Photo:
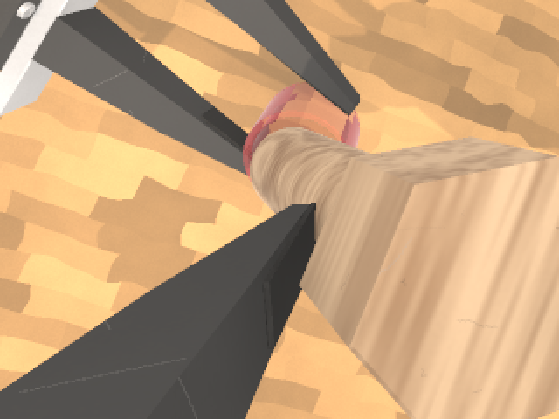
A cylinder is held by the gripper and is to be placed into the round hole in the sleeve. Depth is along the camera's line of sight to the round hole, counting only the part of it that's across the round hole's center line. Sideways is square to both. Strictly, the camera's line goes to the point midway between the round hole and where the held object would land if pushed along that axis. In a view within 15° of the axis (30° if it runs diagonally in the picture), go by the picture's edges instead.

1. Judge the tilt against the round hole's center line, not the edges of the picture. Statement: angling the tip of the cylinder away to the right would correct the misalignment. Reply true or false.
true
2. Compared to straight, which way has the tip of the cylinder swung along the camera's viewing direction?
Away from the camera
